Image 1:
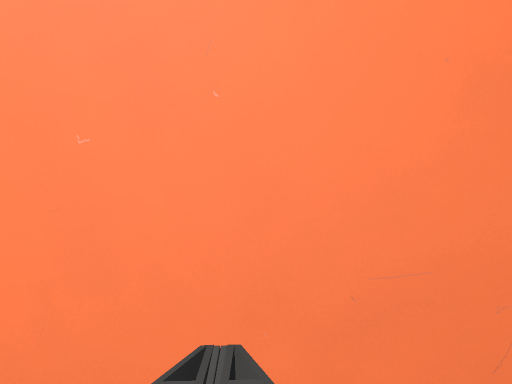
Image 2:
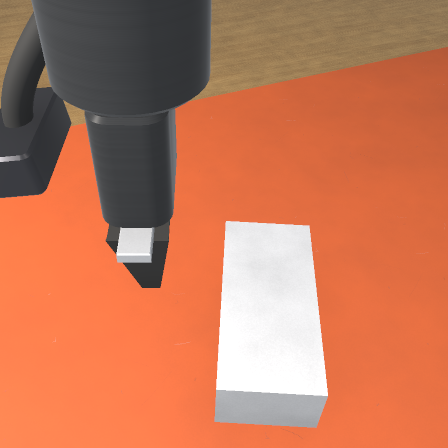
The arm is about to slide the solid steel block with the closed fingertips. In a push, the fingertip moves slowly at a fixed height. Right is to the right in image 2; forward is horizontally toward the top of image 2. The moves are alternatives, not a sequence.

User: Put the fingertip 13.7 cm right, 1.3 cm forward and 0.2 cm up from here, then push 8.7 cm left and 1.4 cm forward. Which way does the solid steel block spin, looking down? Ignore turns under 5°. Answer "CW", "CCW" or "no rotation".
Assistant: CCW

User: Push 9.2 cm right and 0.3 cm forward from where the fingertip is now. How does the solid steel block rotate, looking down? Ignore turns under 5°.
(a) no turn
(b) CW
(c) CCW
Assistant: b

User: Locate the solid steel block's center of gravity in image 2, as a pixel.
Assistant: (266, 314)

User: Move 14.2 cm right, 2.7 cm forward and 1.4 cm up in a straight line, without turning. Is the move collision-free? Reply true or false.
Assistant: false

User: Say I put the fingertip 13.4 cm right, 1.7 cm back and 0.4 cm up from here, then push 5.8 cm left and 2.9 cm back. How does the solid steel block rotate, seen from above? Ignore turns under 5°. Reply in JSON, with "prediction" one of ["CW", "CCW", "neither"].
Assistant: {"prediction": "CW"}

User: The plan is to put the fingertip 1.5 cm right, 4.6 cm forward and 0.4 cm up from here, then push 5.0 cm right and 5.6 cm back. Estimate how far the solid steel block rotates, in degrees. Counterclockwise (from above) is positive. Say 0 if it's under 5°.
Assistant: -17

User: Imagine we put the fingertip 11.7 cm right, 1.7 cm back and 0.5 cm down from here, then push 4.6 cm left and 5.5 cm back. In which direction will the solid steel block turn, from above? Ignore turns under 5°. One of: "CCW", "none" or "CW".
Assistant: CW
